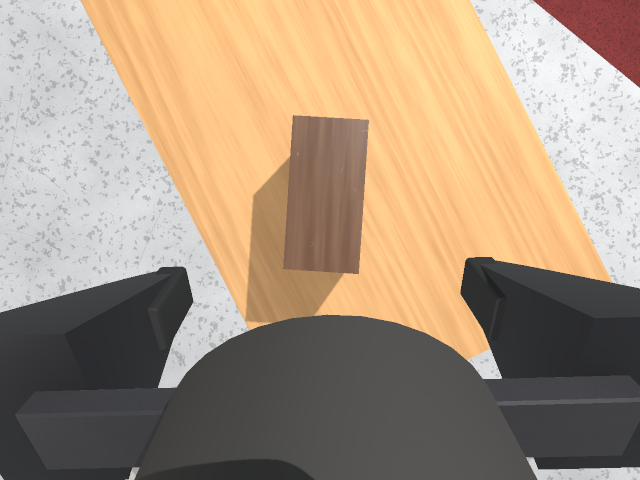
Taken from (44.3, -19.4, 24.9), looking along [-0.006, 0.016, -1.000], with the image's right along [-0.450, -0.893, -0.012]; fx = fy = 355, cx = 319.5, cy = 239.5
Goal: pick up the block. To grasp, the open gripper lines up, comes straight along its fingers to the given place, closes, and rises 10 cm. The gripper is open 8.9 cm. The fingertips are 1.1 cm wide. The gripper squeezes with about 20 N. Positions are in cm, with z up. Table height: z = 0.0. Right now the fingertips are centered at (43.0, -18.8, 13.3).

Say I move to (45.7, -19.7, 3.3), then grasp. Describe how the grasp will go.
It's held firmly, and lifts cleanly.

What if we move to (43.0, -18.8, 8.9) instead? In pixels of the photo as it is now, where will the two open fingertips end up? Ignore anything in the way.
(227, 271) and (424, 265)

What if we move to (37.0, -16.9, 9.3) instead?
(249, 411) and (450, 406)

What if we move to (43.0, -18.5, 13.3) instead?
(182, 288) and (454, 280)

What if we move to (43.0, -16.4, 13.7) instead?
(119, 319) and (399, 311)
